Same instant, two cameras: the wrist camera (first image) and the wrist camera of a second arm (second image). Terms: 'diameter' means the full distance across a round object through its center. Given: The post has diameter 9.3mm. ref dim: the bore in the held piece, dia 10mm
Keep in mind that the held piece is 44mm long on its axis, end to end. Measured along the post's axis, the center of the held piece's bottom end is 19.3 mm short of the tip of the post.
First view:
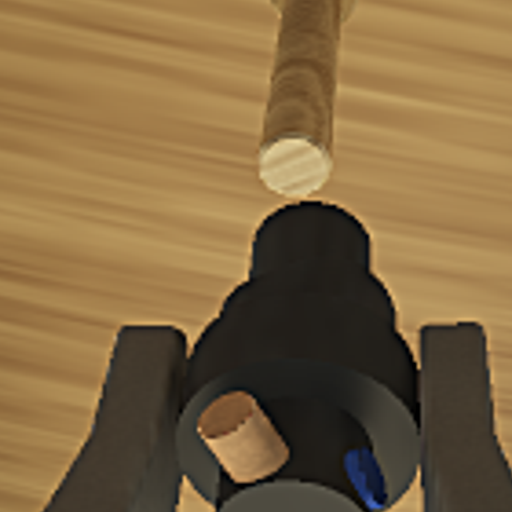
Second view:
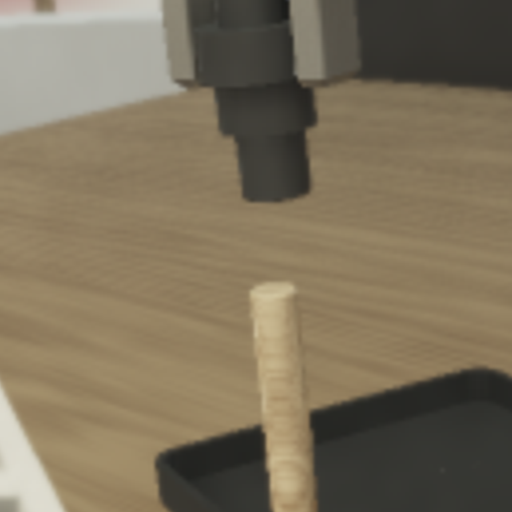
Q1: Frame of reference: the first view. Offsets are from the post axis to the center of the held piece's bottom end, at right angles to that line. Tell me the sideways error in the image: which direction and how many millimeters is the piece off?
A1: Right, 3 mm

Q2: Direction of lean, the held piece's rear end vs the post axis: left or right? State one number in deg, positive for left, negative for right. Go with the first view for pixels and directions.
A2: 0

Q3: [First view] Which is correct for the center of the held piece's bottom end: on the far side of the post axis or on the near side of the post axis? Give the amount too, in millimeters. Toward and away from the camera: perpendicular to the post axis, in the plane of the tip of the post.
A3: 1 mm to the near side
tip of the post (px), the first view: (293, 167)
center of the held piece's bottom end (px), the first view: (312, 249)
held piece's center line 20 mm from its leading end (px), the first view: (304, 362)
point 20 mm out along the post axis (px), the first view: (283, 254)
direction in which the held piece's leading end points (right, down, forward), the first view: [0.01, -0.39, 0.92]
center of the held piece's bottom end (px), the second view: (277, 193)
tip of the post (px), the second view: (273, 288)
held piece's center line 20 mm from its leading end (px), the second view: (264, 91)
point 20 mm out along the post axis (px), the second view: (263, 189)
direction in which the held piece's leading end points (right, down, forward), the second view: [0.15, 0.89, 0.43]
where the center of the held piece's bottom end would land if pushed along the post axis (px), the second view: (287, 290)
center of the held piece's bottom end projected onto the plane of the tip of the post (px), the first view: (319, 165)
